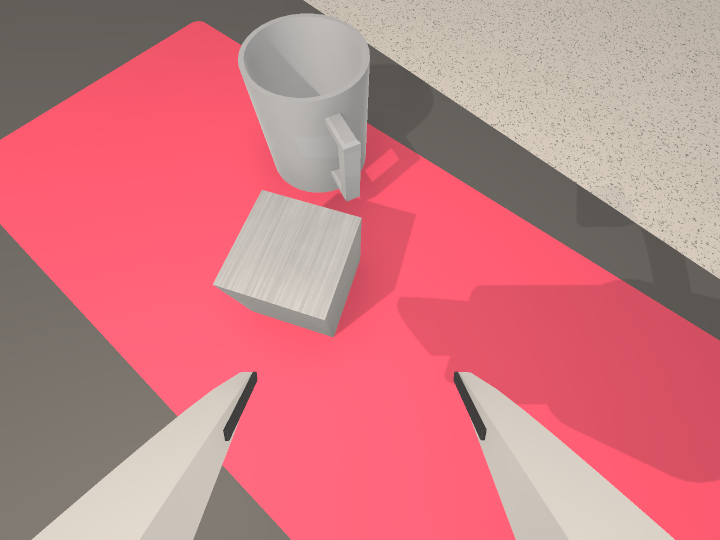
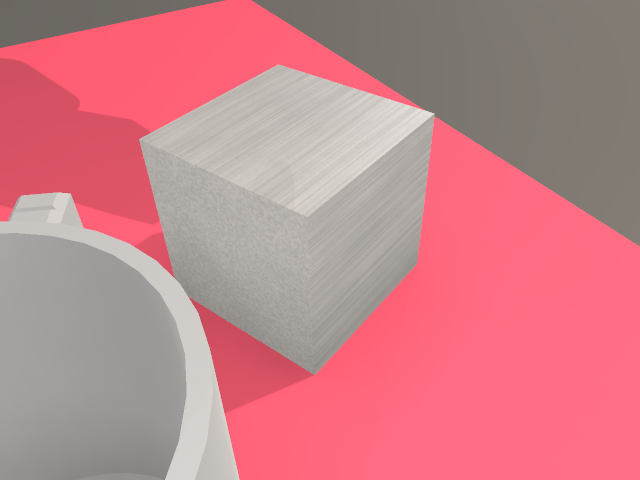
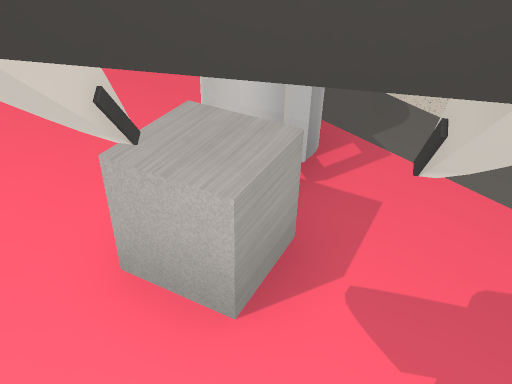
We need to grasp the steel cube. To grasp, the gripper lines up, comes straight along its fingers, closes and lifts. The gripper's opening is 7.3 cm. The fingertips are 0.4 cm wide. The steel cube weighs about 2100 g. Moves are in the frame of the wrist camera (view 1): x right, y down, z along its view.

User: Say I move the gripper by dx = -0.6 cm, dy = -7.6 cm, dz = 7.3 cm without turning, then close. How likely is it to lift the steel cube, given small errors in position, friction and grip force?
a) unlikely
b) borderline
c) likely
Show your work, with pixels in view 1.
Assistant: Open fingertips: (289, 209) and (406, 210)
Their height above the table: 6.1 cm
Way in: a finger hits the steel cube at (286, 213).
Answer: a

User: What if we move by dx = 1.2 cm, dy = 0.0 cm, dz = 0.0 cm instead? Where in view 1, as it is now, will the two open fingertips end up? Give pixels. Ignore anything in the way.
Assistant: (290, 375) and (486, 375)

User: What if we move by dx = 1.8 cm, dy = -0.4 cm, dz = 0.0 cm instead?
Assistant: (306, 363) and (501, 363)

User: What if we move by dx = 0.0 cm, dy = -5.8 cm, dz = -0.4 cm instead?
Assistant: (253, 217) and (457, 218)

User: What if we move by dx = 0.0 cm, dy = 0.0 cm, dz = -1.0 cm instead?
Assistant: (247, 385) and (462, 385)
